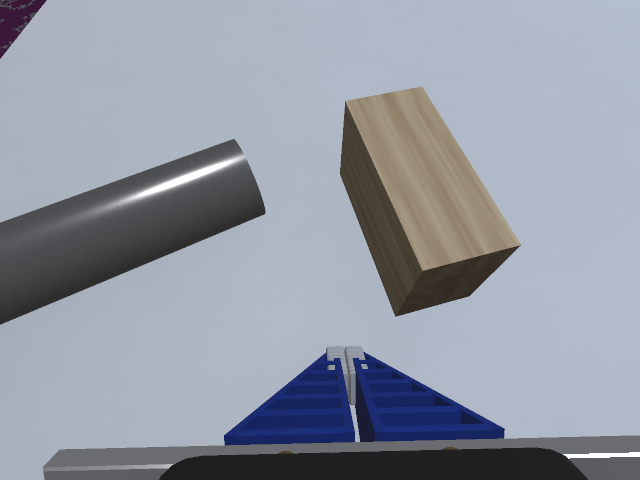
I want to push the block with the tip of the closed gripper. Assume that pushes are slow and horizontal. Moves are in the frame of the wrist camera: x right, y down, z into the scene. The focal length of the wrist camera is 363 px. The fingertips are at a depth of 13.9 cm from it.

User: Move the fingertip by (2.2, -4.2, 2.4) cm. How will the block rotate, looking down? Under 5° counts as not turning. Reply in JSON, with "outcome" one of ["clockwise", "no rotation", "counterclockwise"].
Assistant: {"outcome": "counterclockwise"}
